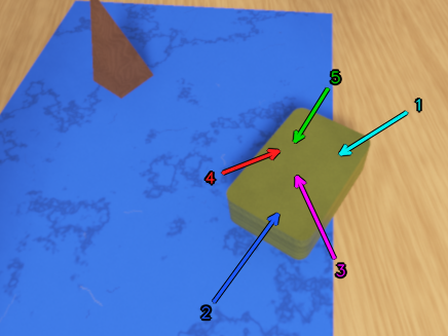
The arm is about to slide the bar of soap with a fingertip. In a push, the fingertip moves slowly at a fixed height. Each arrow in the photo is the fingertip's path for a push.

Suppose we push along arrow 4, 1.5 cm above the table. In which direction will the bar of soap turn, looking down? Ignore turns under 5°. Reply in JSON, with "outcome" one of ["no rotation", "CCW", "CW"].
{"outcome": "CW"}
